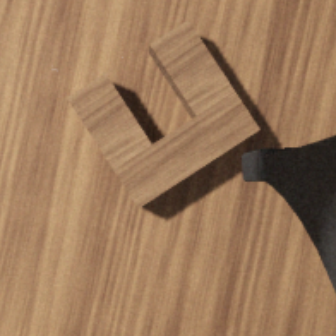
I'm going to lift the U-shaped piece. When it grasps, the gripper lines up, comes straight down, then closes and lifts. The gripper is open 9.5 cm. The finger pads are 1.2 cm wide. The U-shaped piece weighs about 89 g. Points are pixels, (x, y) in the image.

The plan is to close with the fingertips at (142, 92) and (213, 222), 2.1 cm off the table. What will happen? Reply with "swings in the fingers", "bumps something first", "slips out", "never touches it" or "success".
success
